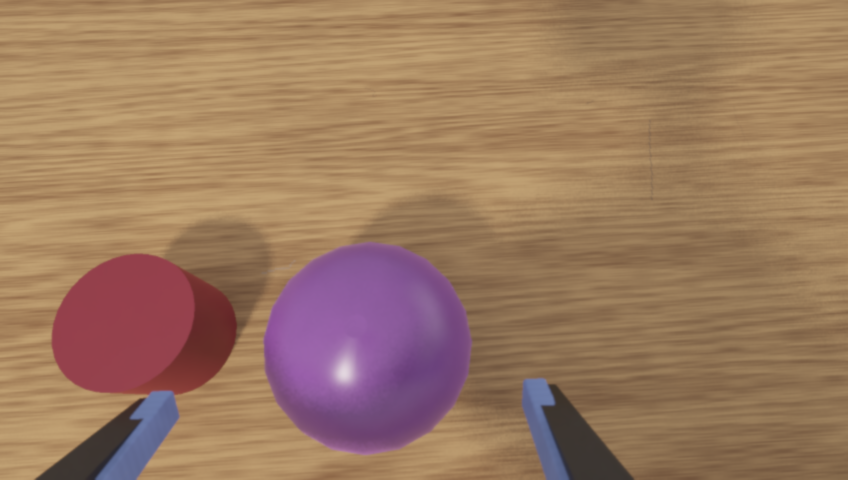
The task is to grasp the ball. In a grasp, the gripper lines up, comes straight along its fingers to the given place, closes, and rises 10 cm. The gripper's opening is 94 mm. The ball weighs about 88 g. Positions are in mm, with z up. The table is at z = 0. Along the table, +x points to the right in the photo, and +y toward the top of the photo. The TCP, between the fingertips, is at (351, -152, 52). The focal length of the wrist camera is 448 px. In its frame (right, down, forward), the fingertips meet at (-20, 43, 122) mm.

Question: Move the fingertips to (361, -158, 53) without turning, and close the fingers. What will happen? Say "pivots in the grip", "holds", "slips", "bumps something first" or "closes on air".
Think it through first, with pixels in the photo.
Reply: Open fingertips: (208, 426) and (561, 414)
Their height above the table: 53 mm
Way in: clear.
The fingers overlap it by 2 mm from their tips.
They meet a corner or a slope.
That's too steep for friction to hold.
Answer: slips

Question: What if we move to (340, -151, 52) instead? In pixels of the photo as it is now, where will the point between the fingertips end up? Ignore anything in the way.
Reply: (311, 393)

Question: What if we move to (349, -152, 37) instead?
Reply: (353, 399)

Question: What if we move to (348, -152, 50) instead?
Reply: (340, 398)

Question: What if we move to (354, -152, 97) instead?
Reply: (328, 394)

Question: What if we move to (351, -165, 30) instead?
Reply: (359, 444)

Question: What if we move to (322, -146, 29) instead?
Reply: (275, 378)
